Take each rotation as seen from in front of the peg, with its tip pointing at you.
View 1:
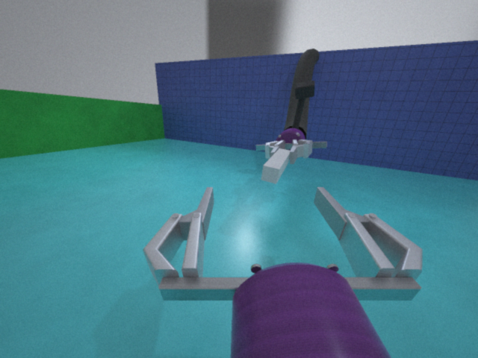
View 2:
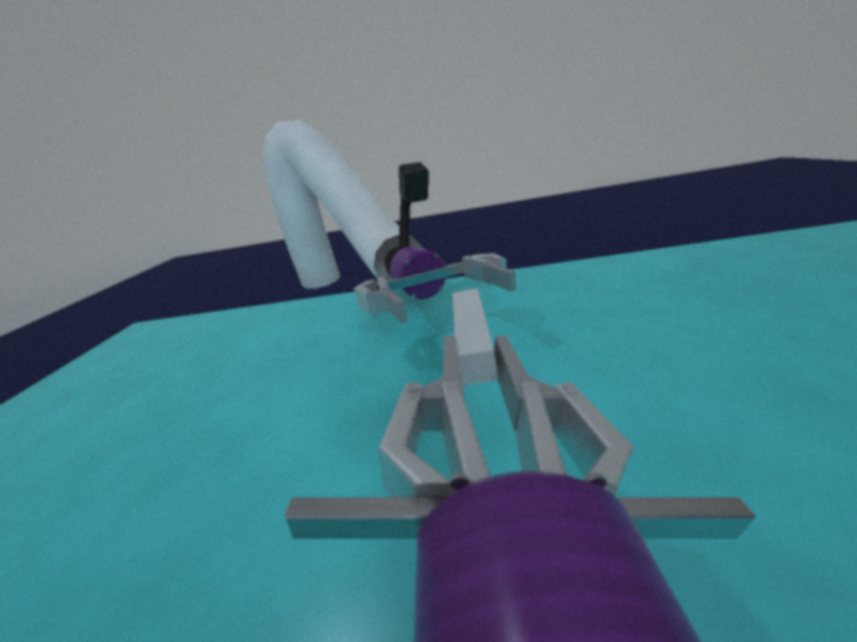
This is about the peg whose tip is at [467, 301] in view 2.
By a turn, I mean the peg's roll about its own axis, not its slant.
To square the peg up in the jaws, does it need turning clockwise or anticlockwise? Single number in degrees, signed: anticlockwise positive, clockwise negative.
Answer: 13.3
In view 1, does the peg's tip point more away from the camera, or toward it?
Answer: Toward
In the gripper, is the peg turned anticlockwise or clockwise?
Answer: Clockwise
